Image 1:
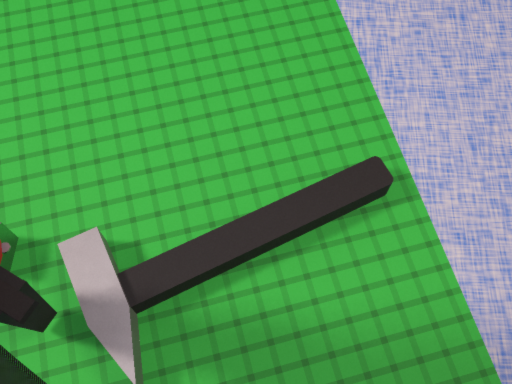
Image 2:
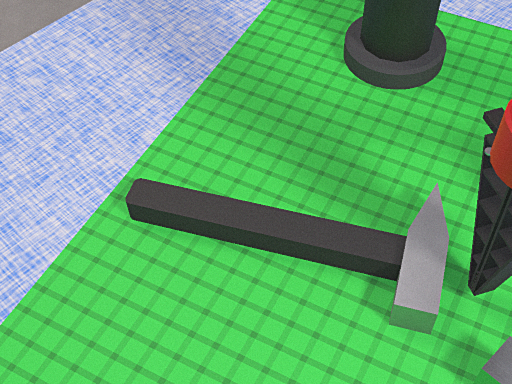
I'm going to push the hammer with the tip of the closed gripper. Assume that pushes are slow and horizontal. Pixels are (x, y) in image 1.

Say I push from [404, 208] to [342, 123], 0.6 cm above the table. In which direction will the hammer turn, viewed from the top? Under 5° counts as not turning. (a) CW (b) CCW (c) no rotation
b
